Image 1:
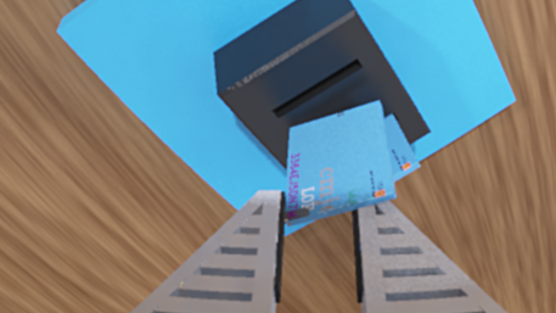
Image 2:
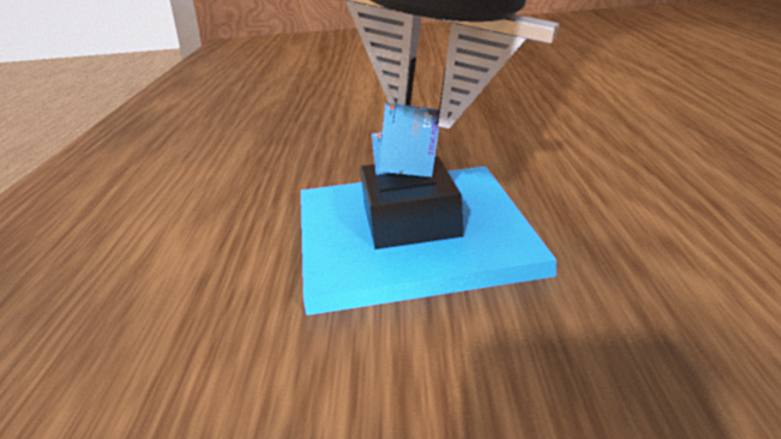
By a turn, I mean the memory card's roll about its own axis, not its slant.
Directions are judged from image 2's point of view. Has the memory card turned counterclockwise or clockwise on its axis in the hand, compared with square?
Counterclockwise
